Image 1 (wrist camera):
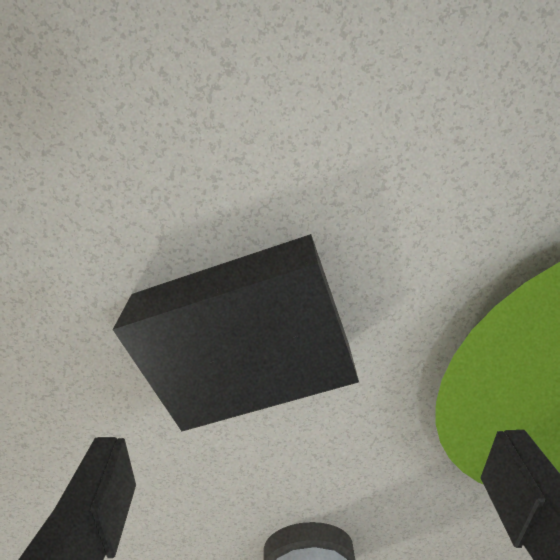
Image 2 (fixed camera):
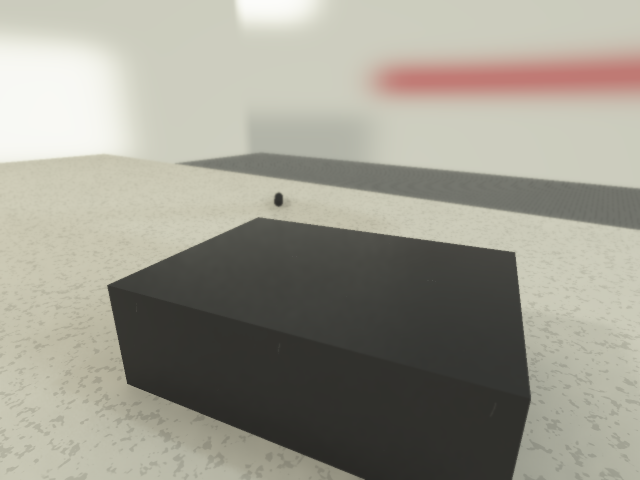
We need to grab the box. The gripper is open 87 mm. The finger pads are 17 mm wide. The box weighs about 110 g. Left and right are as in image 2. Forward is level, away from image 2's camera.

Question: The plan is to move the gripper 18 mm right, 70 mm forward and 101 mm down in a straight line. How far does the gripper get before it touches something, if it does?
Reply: All the way
